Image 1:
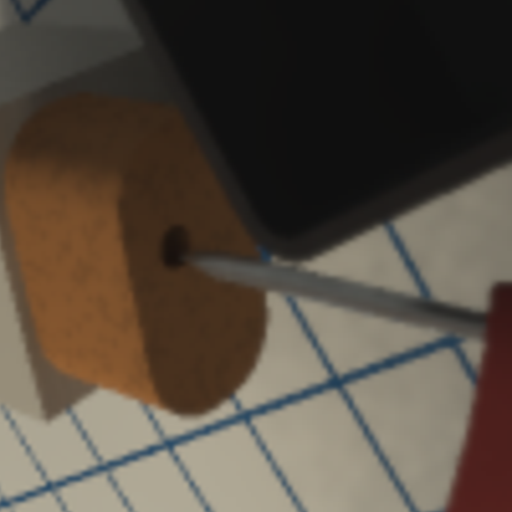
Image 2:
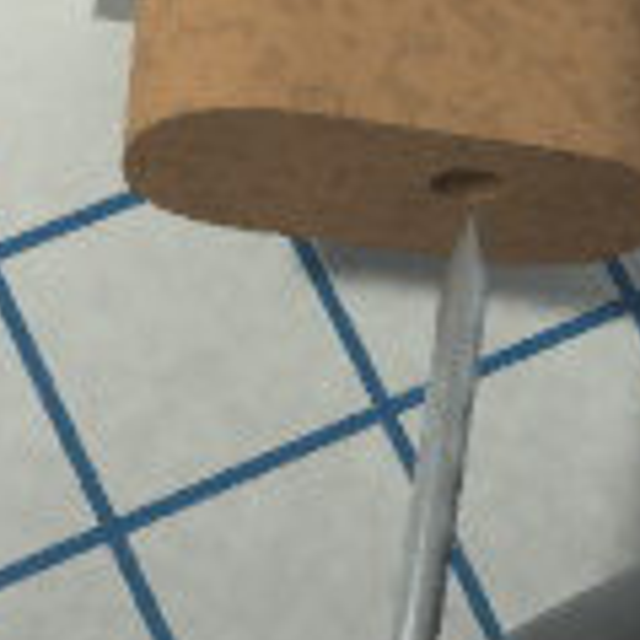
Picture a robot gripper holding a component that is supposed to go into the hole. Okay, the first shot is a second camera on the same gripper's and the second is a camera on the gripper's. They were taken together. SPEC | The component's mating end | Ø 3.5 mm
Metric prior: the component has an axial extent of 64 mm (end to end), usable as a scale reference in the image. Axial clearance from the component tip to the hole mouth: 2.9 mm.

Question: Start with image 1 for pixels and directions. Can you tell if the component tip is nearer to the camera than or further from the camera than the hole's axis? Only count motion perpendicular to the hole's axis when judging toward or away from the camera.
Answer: Nearer
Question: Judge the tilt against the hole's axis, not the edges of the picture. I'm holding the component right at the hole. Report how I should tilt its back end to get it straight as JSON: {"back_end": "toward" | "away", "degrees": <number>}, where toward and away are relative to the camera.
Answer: {"back_end": "toward", "degrees": 7}
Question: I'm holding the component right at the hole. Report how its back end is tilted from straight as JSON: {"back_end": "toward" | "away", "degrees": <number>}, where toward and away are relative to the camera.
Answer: {"back_end": "away", "degrees": 7}
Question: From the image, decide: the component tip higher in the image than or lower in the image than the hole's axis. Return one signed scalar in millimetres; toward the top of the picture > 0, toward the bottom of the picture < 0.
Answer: -0.8
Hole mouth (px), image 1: (176, 247)
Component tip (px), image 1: (183, 255)
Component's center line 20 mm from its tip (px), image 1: (318, 287)
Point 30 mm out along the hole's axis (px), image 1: (363, 293)
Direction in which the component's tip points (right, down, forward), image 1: [-0.92, -0.21, 0.32]
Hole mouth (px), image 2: (468, 185)
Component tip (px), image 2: (474, 214)
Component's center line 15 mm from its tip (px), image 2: (447, 416)
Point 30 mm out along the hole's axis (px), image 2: (450, 588)
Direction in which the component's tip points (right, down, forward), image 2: [0.17, -0.98, 0.09]
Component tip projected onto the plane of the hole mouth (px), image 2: (475, 177)
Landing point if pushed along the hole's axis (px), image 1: (167, 251)
